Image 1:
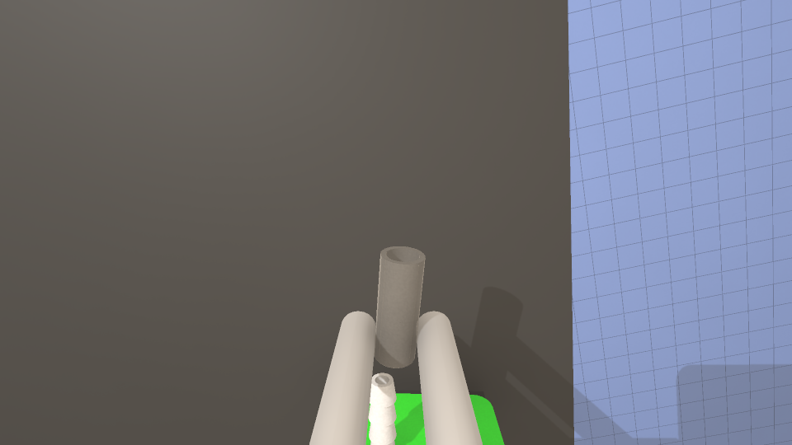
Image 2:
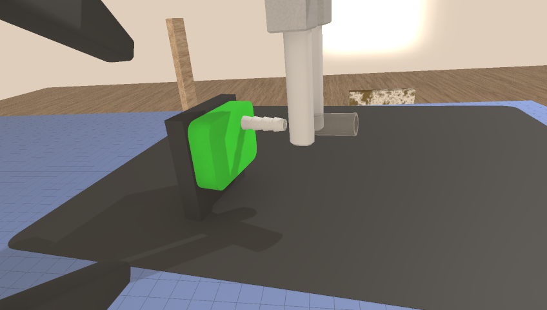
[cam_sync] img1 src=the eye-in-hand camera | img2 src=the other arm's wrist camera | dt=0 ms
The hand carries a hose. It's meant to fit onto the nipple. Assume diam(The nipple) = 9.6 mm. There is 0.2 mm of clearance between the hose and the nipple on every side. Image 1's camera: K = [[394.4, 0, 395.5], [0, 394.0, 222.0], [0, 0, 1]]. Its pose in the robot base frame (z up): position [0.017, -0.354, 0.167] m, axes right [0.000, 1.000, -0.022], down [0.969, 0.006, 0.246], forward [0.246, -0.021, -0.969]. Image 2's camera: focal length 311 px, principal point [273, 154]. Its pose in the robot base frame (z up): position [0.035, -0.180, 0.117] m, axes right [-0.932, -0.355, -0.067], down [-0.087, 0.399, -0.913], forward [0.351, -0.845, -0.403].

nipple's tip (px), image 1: [382, 379]
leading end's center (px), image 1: [394, 355]
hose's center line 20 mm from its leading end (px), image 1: [399, 300]
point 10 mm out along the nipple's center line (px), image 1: [381, 353]
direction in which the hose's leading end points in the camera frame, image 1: [-0.07, 0.94, 0.32]
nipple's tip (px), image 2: [285, 124]
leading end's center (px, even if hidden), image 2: [299, 124]
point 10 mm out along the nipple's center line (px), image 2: [299, 125]
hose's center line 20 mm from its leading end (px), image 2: [330, 124]
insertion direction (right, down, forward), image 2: [-0.93, -0.09, 0.35]
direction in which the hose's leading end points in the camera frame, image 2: [-0.90, -0.05, 0.44]
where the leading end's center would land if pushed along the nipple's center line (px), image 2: [282, 123]
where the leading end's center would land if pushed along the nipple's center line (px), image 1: [394, 384]
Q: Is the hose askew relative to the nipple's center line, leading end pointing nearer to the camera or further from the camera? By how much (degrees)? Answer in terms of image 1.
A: further, 5°
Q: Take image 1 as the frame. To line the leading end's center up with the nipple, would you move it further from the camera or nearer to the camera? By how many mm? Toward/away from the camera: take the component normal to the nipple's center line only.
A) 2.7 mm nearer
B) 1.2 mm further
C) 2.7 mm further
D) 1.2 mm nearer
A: C
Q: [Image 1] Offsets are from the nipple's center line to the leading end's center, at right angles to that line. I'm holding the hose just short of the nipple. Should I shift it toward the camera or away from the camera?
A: I should shift it away from the camera.
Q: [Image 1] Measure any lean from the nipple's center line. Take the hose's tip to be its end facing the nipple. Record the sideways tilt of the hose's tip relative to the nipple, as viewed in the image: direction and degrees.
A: Left, 4°
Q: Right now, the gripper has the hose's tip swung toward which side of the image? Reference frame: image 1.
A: Left
